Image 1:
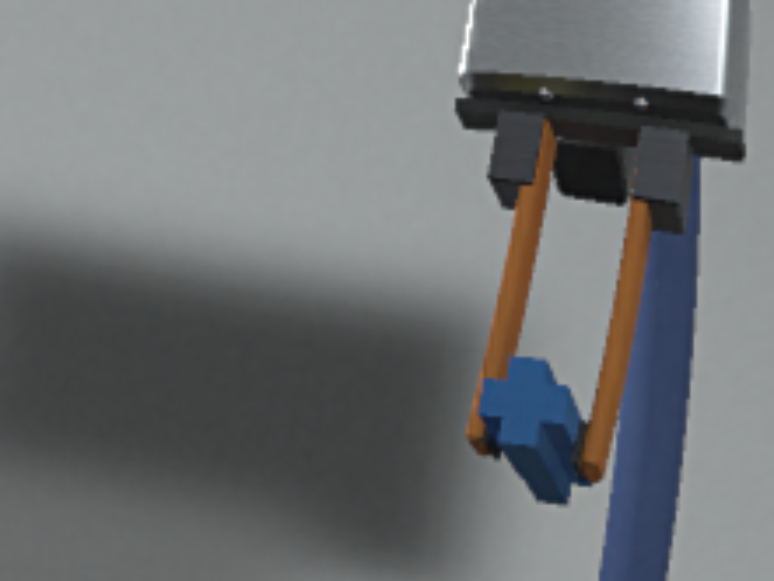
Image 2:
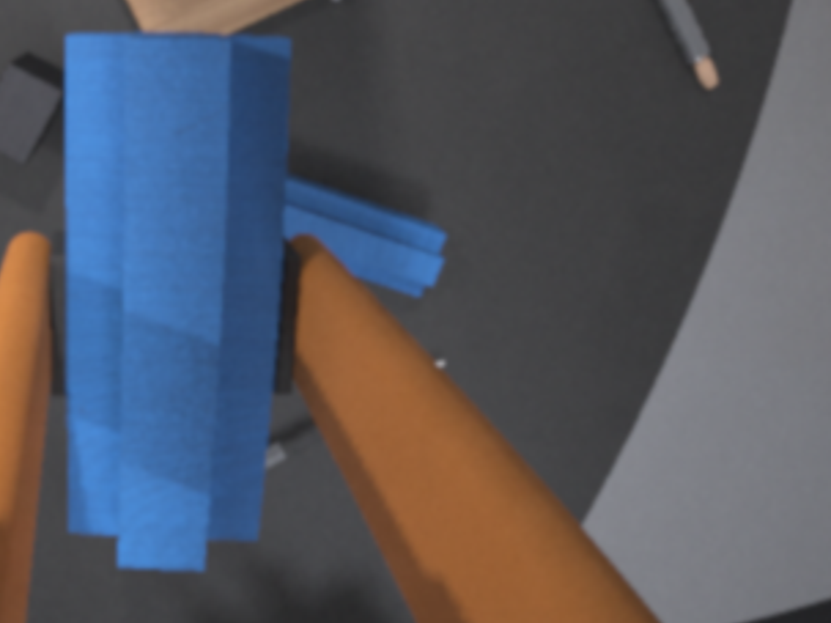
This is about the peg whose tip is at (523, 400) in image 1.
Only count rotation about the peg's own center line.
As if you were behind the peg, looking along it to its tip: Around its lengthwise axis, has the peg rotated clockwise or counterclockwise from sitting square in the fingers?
clockwise

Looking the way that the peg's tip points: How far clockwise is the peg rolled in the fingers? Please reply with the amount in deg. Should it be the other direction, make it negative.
6.0

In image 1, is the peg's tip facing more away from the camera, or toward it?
toward

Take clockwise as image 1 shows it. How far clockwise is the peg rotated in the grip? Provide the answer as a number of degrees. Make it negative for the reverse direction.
-6.0
